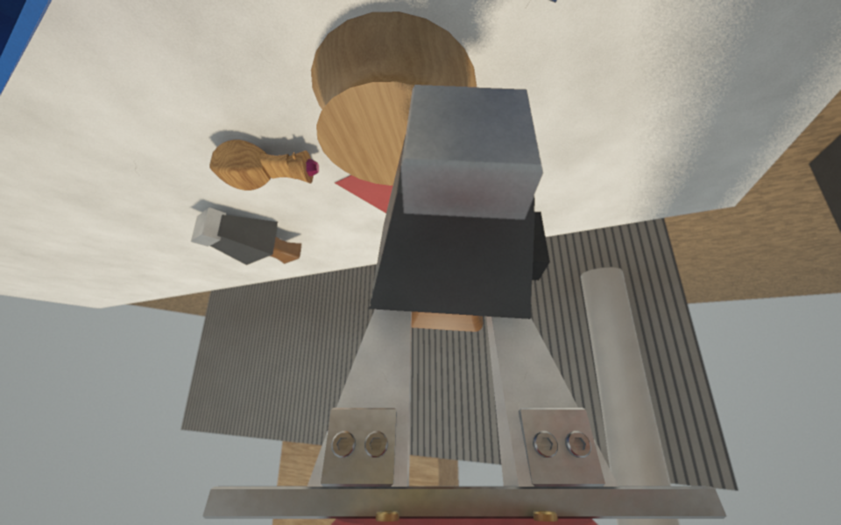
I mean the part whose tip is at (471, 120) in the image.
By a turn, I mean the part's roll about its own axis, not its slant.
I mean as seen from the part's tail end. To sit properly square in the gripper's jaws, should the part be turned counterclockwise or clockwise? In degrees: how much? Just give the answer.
Clockwise, 3.9 degrees
